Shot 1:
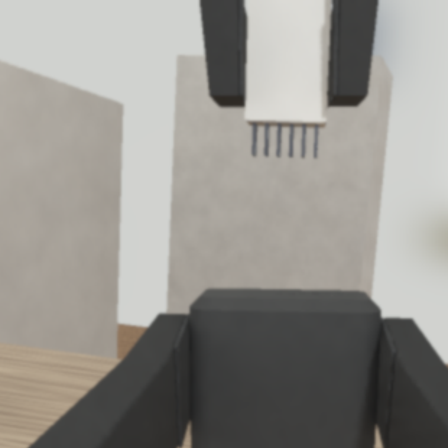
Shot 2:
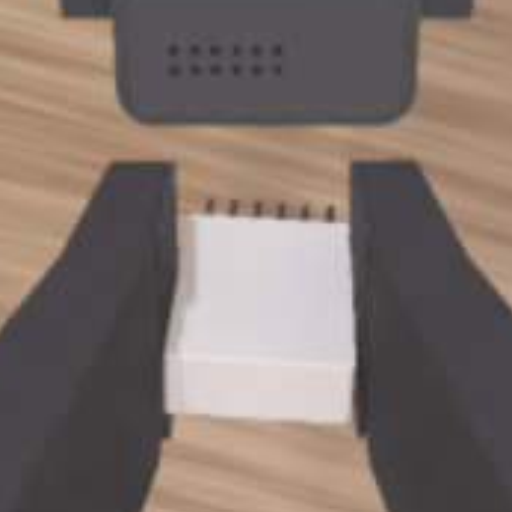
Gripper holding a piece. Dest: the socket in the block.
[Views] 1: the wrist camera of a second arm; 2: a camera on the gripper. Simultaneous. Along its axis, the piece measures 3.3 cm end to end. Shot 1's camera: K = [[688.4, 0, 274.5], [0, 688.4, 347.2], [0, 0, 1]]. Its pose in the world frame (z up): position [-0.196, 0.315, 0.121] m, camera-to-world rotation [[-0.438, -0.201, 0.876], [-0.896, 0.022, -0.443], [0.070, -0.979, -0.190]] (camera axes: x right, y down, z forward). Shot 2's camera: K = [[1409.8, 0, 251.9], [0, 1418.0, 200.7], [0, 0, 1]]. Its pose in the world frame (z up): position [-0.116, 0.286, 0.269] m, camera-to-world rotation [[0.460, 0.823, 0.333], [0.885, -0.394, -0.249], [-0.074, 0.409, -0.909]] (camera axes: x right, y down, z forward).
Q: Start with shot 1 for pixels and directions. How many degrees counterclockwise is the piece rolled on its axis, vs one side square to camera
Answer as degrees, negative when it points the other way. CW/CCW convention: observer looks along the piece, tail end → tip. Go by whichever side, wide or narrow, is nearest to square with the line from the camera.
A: -4

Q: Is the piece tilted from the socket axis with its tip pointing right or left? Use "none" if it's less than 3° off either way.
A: none

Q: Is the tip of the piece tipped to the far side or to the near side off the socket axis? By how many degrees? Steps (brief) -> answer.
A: If it were straight, the piece would be seen about 94° from end-on
It's seen about 97° from end-on
Its tail end leans 97 - 94 = 3° to the far side, so its tip points to the near side
So: near side, 3°

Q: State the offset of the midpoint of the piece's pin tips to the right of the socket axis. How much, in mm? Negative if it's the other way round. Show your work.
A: Tip at (284, 156), socket at (309, 293)
Gap along the axis ≈ 27.4 mm
Pushed straight in, it lands at (282, 288)
Its miss has a component of 27.4 px left
Scale that way ≈ 4.78 px/mm
Offset = 27.4 / 4.78 = 5.7 mm
So: -5.7

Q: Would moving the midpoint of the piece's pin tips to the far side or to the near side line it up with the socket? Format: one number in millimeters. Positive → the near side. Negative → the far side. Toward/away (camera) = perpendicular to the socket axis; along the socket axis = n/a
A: 8.2

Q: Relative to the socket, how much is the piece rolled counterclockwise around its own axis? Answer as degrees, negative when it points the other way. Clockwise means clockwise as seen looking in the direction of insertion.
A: -3

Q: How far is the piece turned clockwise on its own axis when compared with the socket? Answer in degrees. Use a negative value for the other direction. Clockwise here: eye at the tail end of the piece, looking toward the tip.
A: 3
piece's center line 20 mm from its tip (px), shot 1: (288, 55)
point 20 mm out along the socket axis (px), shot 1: (312, 192)
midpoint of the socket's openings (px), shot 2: (225, 61)
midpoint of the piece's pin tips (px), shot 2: (269, 215)
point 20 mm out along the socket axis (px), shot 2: (218, 118)
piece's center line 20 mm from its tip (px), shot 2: (263, 313)
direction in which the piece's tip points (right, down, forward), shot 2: [0.04, -0.45, 0.89]
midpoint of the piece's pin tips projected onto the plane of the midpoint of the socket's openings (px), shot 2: (271, 125)

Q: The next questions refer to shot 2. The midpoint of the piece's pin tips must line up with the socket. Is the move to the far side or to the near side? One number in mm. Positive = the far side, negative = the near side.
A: -7.9
